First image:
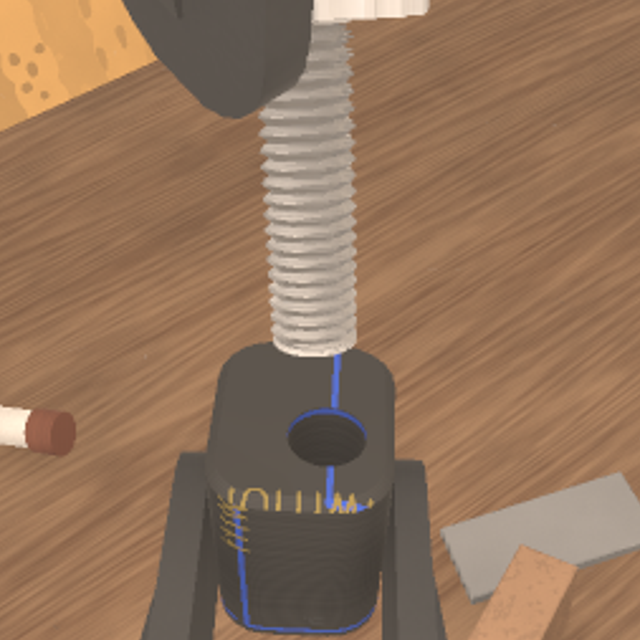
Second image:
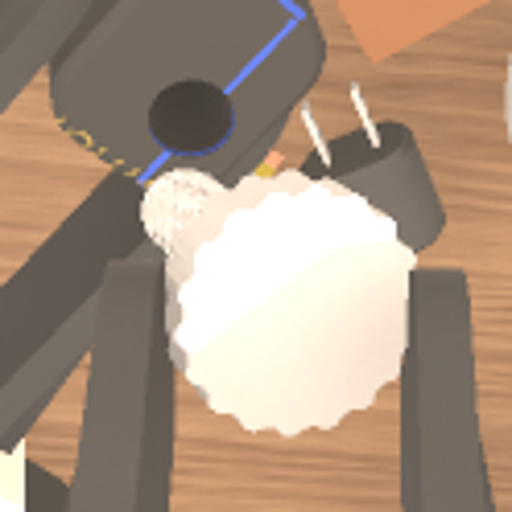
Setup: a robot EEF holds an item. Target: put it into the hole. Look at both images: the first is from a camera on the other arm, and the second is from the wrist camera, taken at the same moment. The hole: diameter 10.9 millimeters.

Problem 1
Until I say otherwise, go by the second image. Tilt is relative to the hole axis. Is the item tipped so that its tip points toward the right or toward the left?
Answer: Its tip points toward the left.

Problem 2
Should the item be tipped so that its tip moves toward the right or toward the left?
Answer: Its tip should move toward the right.

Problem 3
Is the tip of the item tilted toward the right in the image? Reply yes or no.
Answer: no

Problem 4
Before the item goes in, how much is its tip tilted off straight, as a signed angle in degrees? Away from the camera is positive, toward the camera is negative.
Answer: +16°

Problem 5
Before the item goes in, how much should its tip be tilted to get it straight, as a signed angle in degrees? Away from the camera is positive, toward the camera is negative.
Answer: -16°

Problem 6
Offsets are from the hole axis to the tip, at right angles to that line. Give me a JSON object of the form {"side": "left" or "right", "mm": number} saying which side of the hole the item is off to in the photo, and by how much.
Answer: {"side": "left", "mm": 3.3}

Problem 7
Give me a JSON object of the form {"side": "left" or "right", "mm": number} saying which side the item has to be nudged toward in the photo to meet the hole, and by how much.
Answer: {"side": "right", "mm": 3.3}
